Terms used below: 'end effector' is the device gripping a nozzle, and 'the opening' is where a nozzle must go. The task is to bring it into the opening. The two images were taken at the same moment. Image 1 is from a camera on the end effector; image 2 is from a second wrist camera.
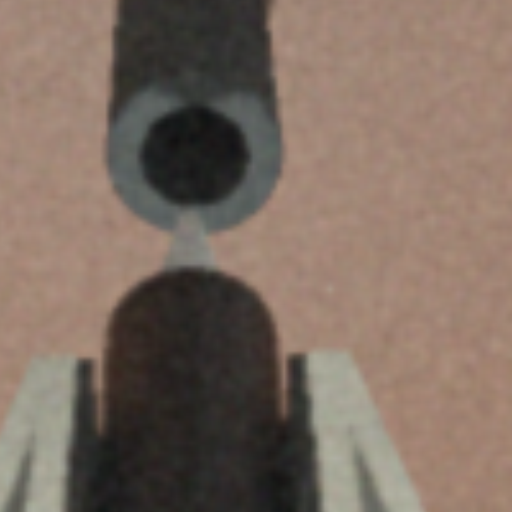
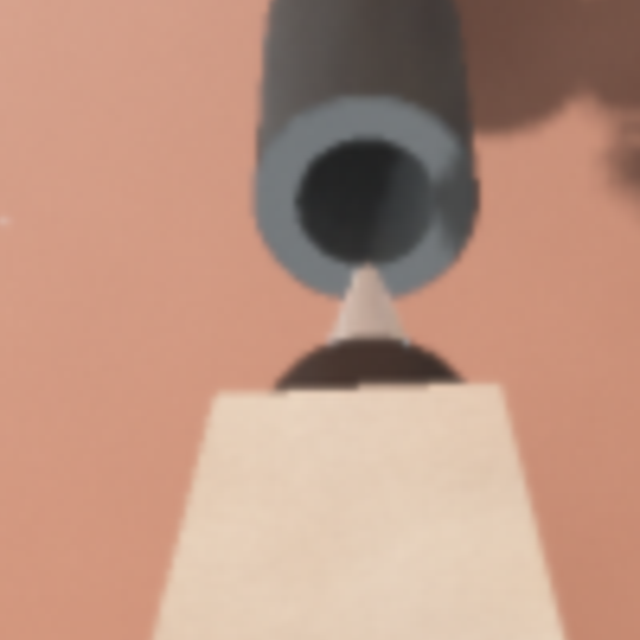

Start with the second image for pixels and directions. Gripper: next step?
It's lined up and straight, so slide it straight in.
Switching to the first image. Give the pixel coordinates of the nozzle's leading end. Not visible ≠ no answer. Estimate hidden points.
(189, 221)
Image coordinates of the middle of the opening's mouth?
(194, 157)
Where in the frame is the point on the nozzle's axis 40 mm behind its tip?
(193, 465)
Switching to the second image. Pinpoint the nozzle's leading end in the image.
(367, 278)
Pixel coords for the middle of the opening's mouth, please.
(366, 203)
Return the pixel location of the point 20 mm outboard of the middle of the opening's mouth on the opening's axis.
(368, 325)
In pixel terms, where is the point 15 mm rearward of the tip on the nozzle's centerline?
(369, 379)
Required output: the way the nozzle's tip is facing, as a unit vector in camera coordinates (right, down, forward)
[-0.04, -0.50, 0.87]
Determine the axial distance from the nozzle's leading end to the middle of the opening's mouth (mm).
13.9 mm
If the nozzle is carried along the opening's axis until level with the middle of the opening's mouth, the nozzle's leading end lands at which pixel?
(365, 195)
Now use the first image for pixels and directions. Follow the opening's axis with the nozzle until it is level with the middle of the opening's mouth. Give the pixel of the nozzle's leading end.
(188, 157)
